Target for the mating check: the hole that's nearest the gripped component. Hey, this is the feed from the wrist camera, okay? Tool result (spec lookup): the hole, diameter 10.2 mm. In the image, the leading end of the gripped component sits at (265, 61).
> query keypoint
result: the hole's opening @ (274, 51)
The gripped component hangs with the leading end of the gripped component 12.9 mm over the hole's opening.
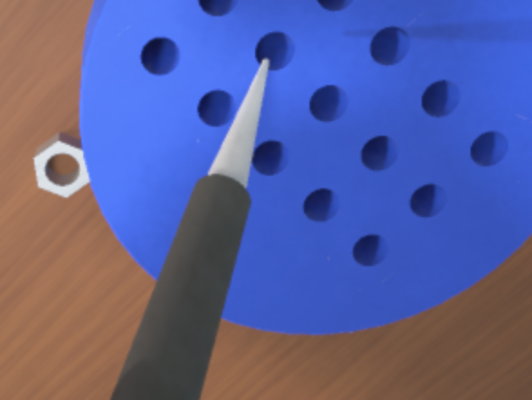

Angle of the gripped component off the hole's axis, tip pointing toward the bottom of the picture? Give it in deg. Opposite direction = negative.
-17
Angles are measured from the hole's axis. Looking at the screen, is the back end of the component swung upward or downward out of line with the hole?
downward
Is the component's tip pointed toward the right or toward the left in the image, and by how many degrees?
Toward the right, 23°
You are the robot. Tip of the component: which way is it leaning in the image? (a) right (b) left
a
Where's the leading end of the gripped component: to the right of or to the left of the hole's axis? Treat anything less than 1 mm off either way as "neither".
Left
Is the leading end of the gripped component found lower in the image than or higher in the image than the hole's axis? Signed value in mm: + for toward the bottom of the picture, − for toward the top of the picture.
0
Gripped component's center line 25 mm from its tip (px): (246, 120)
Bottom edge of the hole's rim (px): (273, 70)
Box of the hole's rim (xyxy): [255, 31, 294, 70]
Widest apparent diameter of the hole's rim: 41 px
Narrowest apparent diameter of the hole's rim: 37 px
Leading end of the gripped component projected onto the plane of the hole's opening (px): (250, 51)
